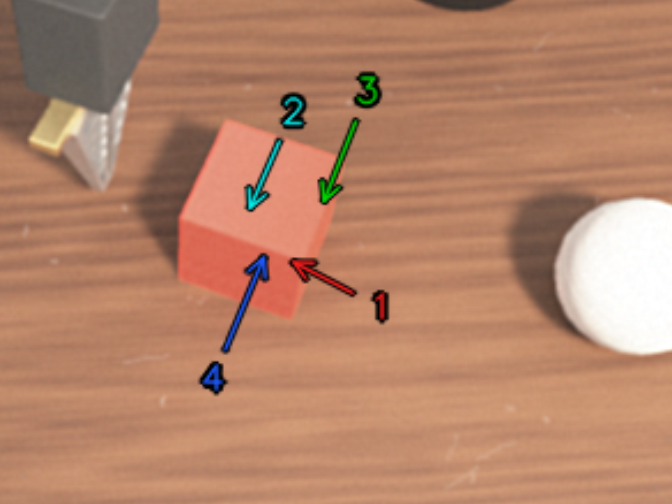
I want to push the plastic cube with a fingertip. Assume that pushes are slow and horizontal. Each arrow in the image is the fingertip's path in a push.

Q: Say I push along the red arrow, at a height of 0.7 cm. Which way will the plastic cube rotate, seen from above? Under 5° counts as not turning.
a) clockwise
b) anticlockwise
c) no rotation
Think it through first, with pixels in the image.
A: The push goes from (352, 293) to (293, 262).
In the image, it goes mostly left.
The center of mass is at (259, 221). Projected to the push's height, it's at (256, 243).
The push's line passes through the center of mass.
Pushing left, through the center of mass, slides it with almost no turn.
Answer: c
